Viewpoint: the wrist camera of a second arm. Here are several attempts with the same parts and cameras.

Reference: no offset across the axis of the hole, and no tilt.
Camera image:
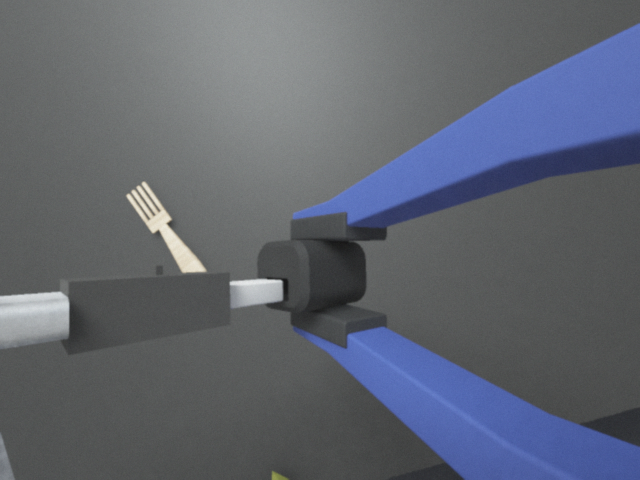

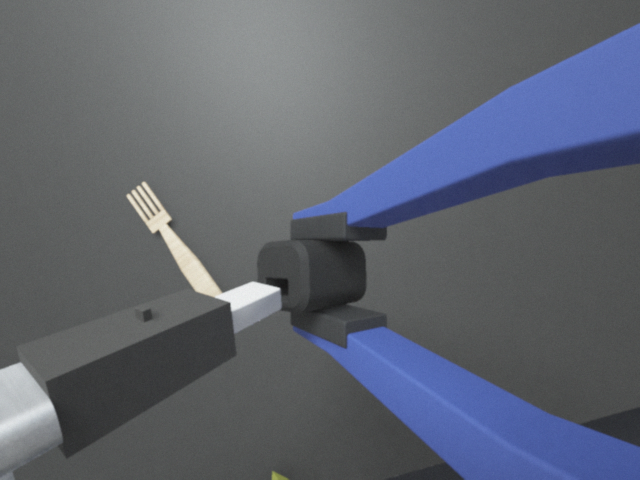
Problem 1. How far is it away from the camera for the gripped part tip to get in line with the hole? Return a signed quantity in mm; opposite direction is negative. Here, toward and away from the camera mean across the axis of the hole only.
5.6
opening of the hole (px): [276, 289]

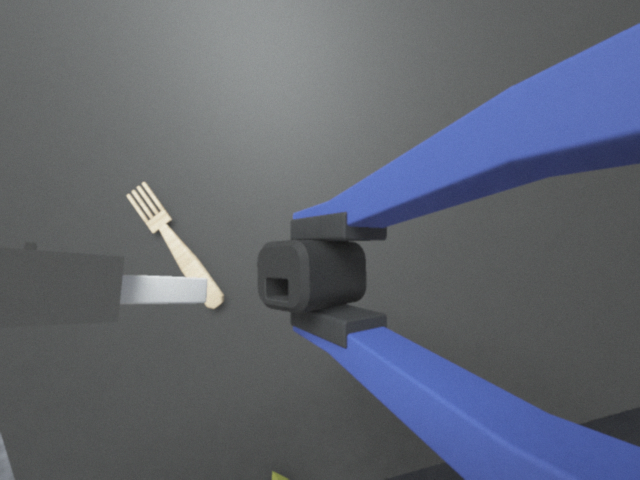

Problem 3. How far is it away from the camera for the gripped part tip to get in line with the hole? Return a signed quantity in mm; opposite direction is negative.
-0.2
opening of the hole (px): [276, 289]

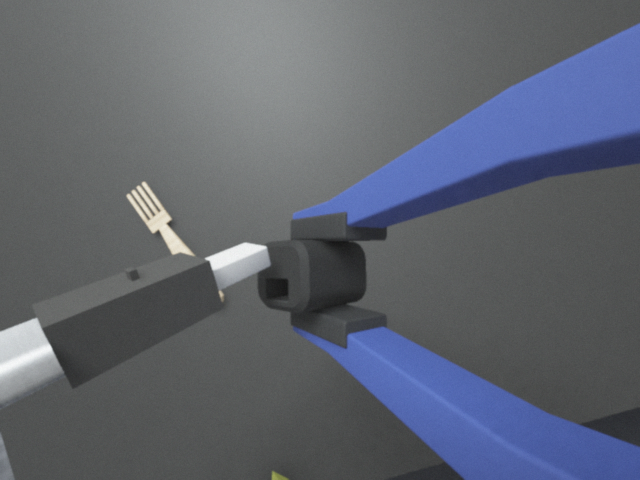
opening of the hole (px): [276, 289]

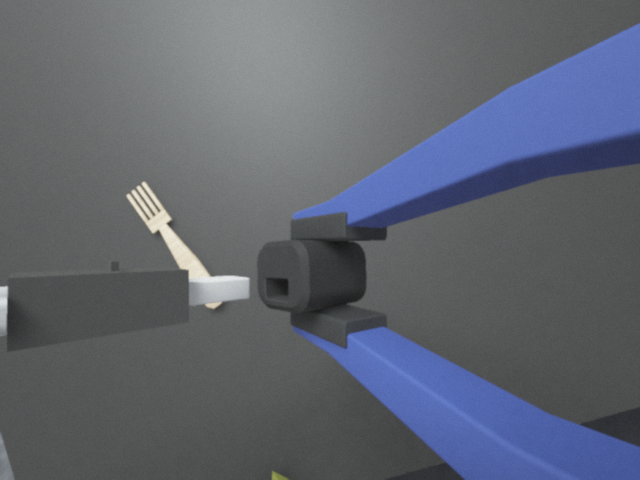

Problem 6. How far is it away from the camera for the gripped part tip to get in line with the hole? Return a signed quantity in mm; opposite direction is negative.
-6.3
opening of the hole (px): [276, 289]

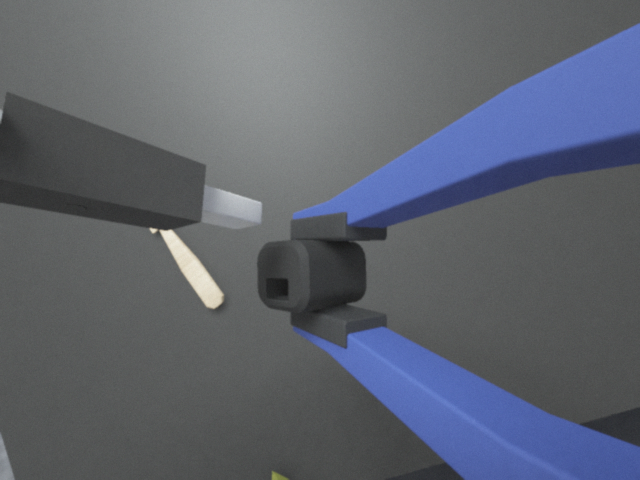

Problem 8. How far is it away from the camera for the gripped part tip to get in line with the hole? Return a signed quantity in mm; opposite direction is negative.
3.9
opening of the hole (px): [276, 289]

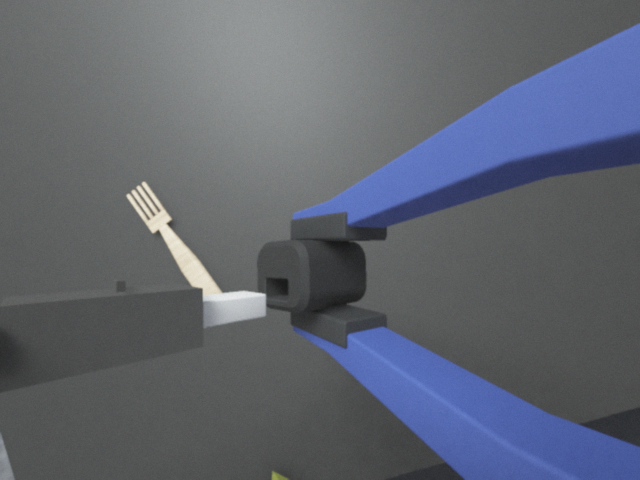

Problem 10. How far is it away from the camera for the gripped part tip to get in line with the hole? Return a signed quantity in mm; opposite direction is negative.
3.2
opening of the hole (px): [276, 289]

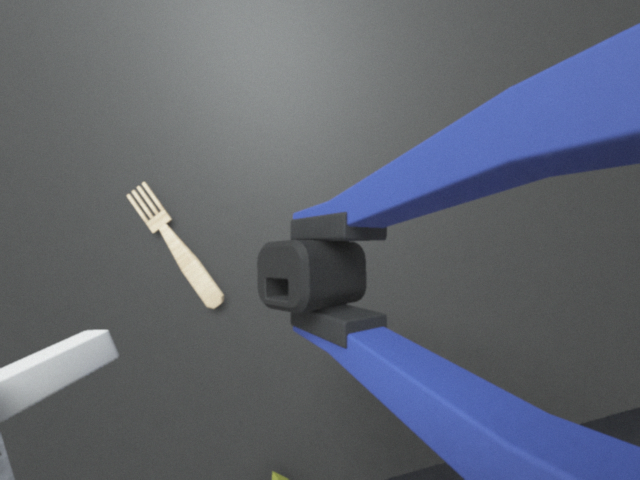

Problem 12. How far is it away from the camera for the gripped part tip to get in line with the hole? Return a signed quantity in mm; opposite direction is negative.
1.3
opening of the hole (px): [276, 289]
